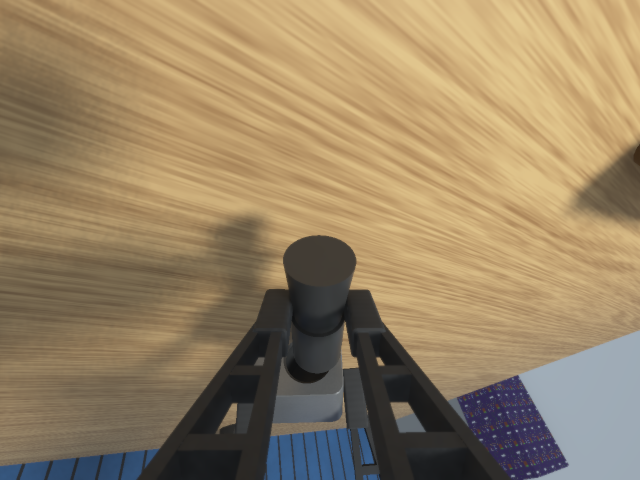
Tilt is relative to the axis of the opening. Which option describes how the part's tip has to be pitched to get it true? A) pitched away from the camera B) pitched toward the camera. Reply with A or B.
A

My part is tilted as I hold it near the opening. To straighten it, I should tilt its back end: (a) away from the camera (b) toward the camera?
b

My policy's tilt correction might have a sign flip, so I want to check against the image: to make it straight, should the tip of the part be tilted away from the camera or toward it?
The tip should be tilted away from the camera.

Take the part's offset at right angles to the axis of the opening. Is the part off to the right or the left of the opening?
It's off to the right.

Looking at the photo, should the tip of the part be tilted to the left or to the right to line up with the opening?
To the right.

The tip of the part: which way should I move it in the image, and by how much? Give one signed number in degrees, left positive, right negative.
-4°

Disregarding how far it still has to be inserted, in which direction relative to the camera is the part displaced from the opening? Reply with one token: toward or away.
toward

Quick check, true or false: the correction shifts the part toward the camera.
False
